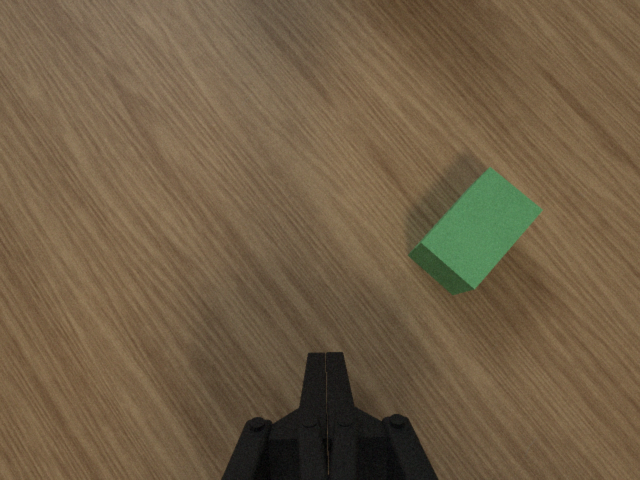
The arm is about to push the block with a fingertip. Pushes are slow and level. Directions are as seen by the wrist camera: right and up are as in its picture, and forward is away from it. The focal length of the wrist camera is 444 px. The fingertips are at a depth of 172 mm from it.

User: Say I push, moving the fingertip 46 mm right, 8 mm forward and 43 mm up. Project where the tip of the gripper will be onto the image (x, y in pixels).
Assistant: (439, 264)

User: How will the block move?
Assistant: It slides along with almost no turn.

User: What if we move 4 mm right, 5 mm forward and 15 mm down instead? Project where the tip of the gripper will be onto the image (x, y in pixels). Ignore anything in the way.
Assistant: (336, 408)

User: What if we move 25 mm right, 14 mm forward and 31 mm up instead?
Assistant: (385, 292)
